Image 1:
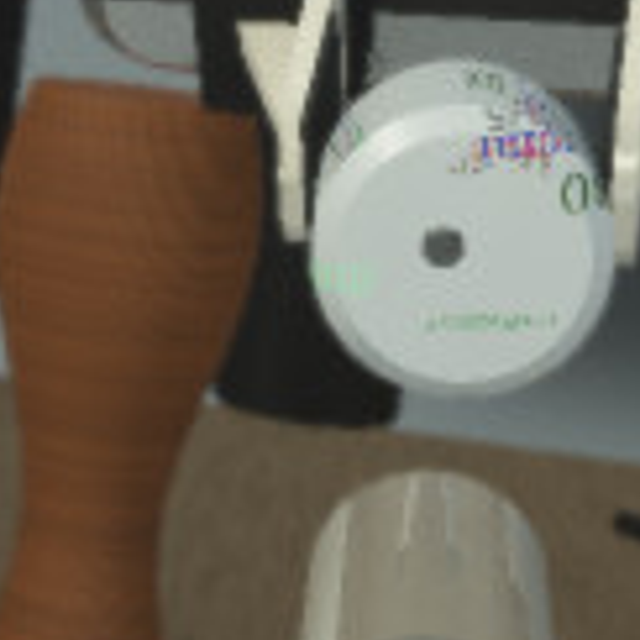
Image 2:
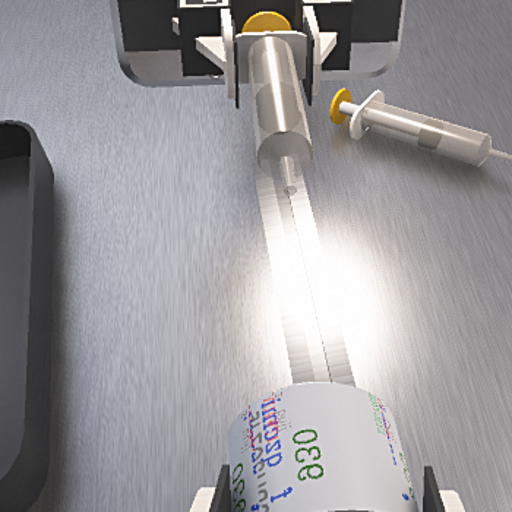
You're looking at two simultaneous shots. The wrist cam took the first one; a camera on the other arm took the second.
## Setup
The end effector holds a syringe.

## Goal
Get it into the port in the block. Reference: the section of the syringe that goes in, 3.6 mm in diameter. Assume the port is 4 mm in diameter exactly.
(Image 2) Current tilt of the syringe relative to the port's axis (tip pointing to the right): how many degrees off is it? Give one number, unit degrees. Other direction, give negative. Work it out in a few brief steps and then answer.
Tip at (290, 190)
50 mm back along its center line: (275, 93)
If it were straight, that would be at (271, 94)
The difference has a component of 4.1 px to the right
At about 3.54 px/mm, that's 4.1 / 3.54 = 1.2 mm
Its rear end leans asin(1.2 / 50) = 1° that way, so its tip points to the left
Final answer: -1

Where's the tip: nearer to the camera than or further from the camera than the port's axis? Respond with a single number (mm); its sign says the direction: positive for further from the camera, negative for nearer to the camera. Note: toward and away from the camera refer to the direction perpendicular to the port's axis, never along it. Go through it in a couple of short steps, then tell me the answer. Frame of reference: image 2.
Image 2: tip at (290, 190), port at (320, 423)
Image 1: tip at (429, 491), port at (443, 247)
Let g be the gap along the axis, d the offset away from image 2's camera, and s the offset to the right in image 2
s ≈ 2.6 mm
In image 2 it looks 53.8 mm out along the axis: 0.79 g - 0.62 d + 0.01 s = 53.8
In image 1 it looks 15.7 mm out along the axis: 0.25 g + 0.94 d - 0.24 s = 15.7
Solving: g = 67.6 mm, d = -0.6 mm
Final answer: -0.6
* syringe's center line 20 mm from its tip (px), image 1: (427, 610)
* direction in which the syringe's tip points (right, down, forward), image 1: [0.08, -0.27, 0.96]
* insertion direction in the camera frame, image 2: [0.09, 0.68, -0.73]
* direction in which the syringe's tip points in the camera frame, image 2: [0.06, 0.68, -0.73]
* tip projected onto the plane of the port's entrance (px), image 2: (335, 417)
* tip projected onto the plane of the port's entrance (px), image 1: (415, 233)
